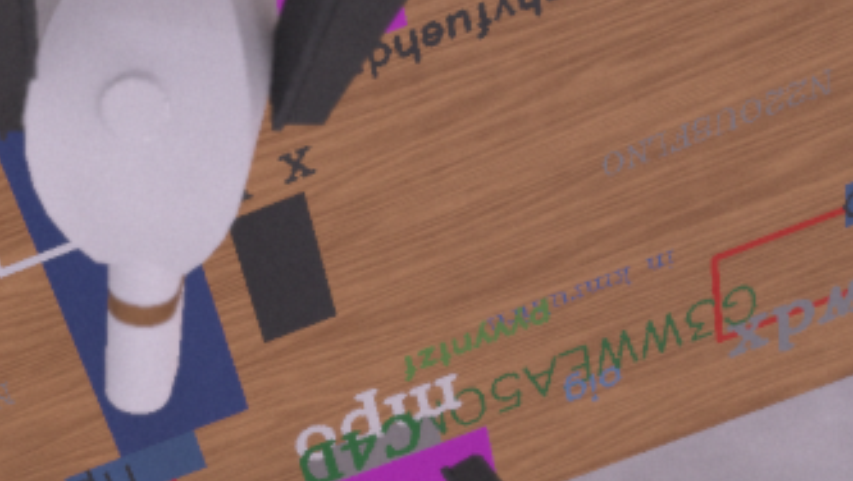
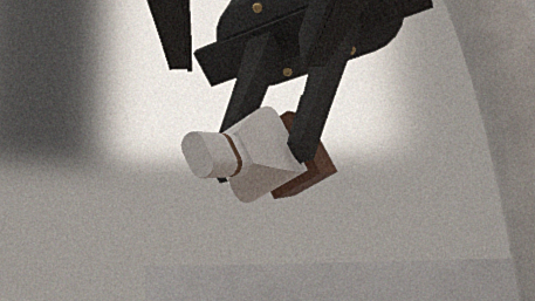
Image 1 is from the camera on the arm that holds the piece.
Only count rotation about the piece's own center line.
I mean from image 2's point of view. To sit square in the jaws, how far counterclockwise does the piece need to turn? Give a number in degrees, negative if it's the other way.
-15
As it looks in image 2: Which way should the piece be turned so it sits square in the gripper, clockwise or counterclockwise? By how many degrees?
clockwise, 15 deg
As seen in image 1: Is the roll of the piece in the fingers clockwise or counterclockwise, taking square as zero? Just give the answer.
clockwise
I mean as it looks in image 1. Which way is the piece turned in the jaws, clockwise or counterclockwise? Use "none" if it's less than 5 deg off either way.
clockwise
